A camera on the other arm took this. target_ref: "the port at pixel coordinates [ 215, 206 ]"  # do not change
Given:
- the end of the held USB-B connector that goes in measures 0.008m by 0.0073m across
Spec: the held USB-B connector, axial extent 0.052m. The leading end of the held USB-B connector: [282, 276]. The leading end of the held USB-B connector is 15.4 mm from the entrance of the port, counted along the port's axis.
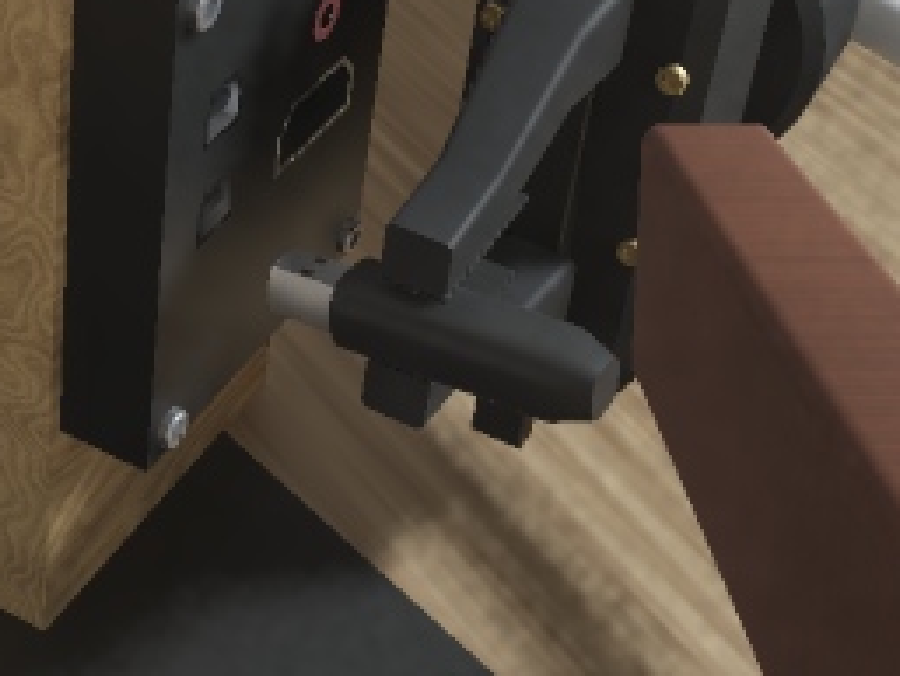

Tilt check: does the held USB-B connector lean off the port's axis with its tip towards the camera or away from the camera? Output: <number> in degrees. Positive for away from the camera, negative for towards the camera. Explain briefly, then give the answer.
If it were straight, the held USB-B connector would be seen about 70° from end-on
It's seen about 61° from end-on
Its rear end leans 70 - 61 = 9° towards the camera, so its tip points away from the camera
=> 9
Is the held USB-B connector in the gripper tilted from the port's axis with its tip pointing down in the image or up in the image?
down
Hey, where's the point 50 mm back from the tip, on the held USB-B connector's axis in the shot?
[591, 384]
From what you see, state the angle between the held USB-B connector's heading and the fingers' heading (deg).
95 degrees
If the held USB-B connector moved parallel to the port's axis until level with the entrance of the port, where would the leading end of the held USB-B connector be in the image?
[191, 238]
